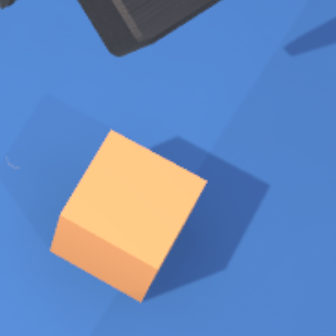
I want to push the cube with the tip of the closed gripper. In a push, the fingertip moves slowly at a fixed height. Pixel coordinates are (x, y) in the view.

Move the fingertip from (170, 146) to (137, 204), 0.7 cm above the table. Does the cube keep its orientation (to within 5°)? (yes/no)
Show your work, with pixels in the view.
In the view, it goes mostly down.
The center of mass is at (126, 217). Projected to the push's height, it's at (121, 229).
The push's line passes through the center of mass.
Pushing down, through the center of mass, slides it with almost no turn.
Answer: yes
